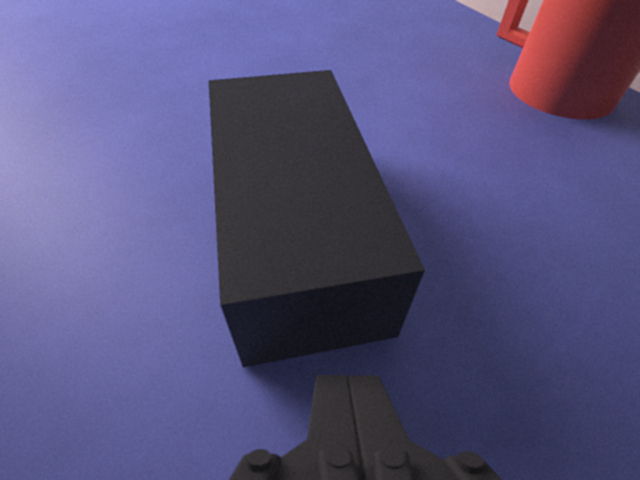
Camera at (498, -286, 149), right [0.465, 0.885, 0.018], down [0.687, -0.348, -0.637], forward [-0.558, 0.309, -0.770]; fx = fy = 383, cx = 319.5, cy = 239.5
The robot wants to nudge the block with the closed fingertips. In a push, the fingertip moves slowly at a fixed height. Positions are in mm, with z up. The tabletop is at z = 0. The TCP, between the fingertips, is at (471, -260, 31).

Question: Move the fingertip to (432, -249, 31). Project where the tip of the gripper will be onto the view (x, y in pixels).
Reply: (319, 288)

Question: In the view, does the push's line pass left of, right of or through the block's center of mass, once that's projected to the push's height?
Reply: Through it

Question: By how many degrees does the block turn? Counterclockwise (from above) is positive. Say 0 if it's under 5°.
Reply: 0
